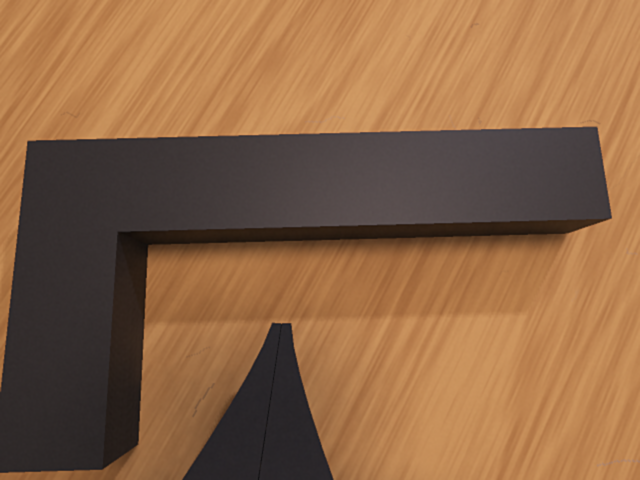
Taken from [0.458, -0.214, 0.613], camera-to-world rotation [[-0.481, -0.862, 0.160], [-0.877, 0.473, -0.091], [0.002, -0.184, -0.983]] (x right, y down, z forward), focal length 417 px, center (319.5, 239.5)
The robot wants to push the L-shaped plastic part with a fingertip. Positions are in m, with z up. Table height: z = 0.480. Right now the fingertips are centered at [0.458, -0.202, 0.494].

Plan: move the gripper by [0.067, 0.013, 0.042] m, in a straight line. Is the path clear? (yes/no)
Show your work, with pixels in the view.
Path of the gripper's tip: [282, 337] to [53, 80]
Height above the table: 0.014 m to 0.056 m
Nothing is in the way.
Answer: yes
